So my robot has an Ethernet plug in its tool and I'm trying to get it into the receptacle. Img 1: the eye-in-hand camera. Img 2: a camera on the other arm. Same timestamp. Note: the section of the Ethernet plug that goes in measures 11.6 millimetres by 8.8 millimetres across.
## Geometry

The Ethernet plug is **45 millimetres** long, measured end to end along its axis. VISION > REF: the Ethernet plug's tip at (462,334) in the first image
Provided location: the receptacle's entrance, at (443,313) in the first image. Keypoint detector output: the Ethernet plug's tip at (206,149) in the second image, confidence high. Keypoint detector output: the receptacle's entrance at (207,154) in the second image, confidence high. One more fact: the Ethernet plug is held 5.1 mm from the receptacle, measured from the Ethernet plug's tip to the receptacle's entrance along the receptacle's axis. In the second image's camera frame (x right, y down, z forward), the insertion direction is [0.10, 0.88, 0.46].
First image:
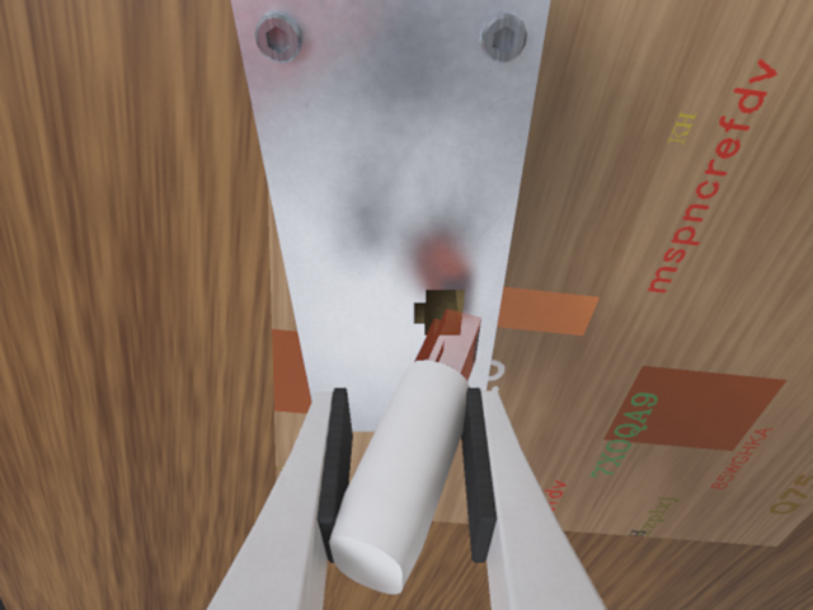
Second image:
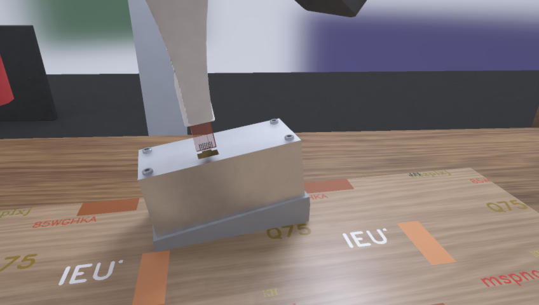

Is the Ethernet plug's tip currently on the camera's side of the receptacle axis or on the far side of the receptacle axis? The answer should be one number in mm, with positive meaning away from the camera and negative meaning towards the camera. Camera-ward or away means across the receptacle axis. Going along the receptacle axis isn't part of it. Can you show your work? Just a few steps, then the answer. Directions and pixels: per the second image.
The second image: tip at (206,149), receptacle at (207,154)
The first image: tip at (462,334), receptacle at (443,313)
Let g be the gap along the axis, d the offset away from the second image's camera, and s the offset to the right in the second image
s ≈ -0.3 mm
In the second image it looks 3.1 mm out along the axis: 0.9 g + 0.44 d = 3.1
In the first image it looks 3.2 mm across the axis (right is positive): -0.99 d + 0.17 s = 3.2
Solving: g = 5.0 mm, d = -3.3 mm
Answer: -3.3
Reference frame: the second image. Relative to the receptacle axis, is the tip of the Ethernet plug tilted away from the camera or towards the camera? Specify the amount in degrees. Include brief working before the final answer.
Tip at (206,149)
10 mm back along its center line: (202,132)
If it were straight, that would be at (203,133)
The difference has a component of 2.4 px away from the camera
At about 0.68 px/mm, that's 2.4 / 0.68 = 3.5 mm
Its tail end leans asin(3.5 / 10) = 20° that way, so its tip points towards the camera
Answer: towards, 20°
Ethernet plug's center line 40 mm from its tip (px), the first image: (380,531)
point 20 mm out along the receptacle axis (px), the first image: (449,396)
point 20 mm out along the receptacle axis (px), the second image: (201,123)
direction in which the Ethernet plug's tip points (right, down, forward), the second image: [0.21, 0.97, 0.14]
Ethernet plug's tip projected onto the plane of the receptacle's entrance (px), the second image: (207,156)
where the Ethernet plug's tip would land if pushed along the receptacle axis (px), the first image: (460,315)
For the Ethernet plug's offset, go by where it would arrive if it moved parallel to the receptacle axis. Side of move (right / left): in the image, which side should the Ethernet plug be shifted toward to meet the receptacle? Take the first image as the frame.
Left
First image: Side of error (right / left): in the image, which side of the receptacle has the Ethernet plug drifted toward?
Right
